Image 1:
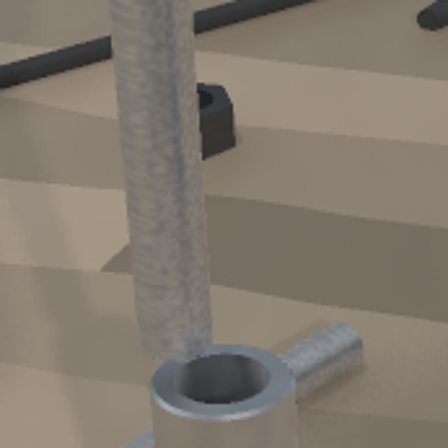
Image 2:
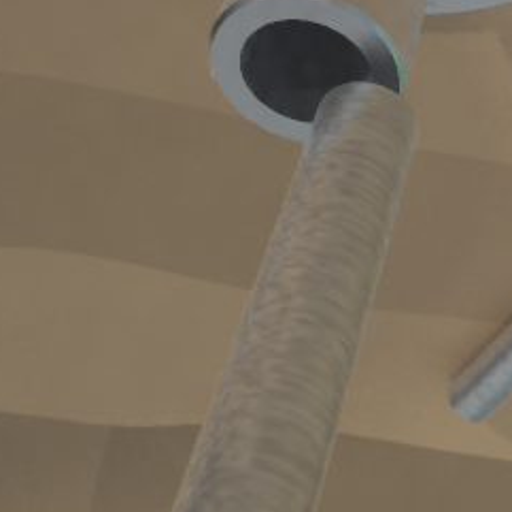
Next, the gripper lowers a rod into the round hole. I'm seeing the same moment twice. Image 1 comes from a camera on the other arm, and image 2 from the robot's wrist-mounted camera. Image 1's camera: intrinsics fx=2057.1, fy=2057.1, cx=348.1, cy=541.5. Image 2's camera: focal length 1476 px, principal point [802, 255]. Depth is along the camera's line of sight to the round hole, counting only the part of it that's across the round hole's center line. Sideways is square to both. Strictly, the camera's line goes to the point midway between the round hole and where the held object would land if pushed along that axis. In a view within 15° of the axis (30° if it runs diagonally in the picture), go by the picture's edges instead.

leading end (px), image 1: [176, 346]
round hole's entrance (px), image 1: [221, 378]
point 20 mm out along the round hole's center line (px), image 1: [209, 192]
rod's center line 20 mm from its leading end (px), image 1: [162, 163]
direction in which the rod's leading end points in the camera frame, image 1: [0.01, 0.79, 0.62]
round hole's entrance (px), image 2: [306, 73]
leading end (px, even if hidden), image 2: [369, 118]
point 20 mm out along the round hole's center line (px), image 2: [243, 260]
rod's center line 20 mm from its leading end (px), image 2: [311, 301]
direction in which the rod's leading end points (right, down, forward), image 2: [-0.03, -0.66, 0.75]
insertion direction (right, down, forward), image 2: [-0.04, -0.69, 0.72]
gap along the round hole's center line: 2.2 mm
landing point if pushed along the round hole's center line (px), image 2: [374, 99]
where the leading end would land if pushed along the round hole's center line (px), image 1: [178, 365]
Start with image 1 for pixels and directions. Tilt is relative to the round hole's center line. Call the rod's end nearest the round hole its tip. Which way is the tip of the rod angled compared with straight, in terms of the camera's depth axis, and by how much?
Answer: Away from the camera, 3°
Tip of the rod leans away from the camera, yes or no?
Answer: Yes
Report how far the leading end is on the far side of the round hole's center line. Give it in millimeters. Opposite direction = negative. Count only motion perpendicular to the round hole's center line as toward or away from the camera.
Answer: 3.1
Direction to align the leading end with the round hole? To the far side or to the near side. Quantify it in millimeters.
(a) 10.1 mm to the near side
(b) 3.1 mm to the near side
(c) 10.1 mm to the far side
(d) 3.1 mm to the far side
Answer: b
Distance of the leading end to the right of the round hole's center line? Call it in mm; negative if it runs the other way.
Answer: -4.2
